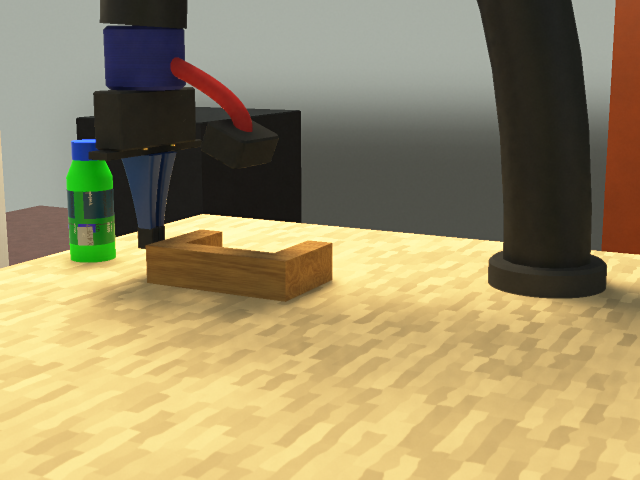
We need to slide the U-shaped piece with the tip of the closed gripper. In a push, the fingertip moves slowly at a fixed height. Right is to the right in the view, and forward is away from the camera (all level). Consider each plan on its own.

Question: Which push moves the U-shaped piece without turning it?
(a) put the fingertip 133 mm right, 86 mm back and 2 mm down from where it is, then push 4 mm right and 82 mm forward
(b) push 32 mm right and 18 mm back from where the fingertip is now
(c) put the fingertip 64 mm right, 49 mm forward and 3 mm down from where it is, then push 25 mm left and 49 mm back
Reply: (b)
